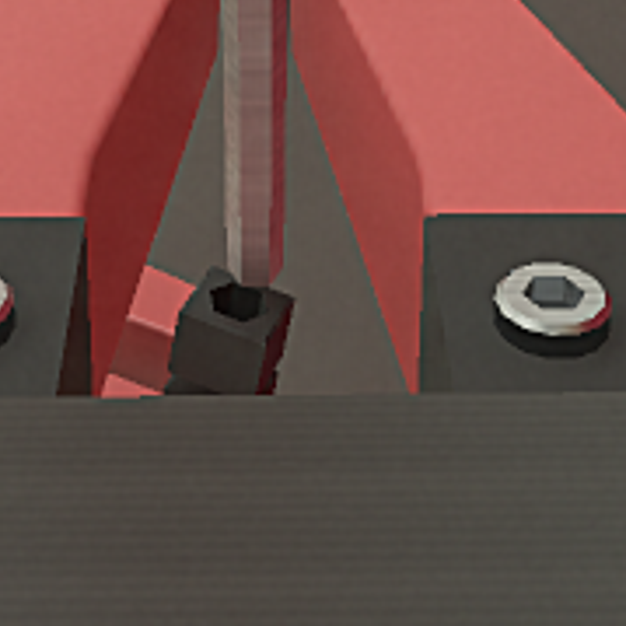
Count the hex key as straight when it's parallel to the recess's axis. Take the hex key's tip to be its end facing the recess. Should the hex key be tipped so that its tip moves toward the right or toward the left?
Its tip should move toward the left.

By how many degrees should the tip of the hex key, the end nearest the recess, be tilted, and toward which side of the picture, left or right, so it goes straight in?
7.7° to the left

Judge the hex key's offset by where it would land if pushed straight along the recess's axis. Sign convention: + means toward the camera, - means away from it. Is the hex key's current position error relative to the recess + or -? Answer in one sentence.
The error is -.

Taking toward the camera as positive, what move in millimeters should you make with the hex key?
2.9 mm

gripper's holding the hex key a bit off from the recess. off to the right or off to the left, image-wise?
to the right

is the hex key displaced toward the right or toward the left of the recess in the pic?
toward the right

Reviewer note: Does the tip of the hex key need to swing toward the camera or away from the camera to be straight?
The tip needs to swing 16.2° toward the camera.

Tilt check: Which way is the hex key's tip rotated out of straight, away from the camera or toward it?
The tip is rotated 16.2° away from the camera.

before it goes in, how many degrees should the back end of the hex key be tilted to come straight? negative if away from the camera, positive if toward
-16.2°

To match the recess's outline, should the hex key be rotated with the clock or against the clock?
with

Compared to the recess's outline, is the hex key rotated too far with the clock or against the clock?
against

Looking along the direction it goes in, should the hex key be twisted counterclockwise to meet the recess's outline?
No.
